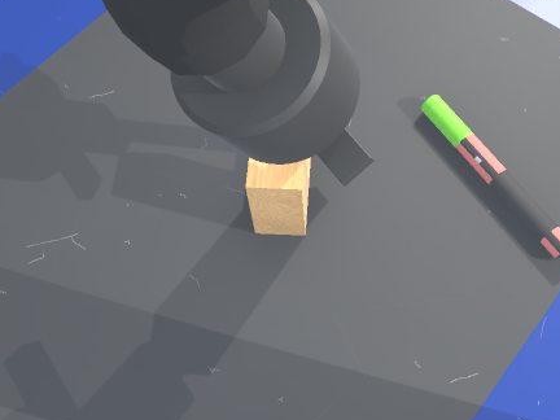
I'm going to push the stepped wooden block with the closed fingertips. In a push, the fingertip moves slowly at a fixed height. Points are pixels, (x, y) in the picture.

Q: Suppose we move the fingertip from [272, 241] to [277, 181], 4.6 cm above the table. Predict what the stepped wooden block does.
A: It slides along with almost no turn.

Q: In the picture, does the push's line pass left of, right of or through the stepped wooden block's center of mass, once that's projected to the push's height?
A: Through it

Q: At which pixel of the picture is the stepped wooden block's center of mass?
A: [280, 182]

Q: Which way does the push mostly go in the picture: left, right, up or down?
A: up
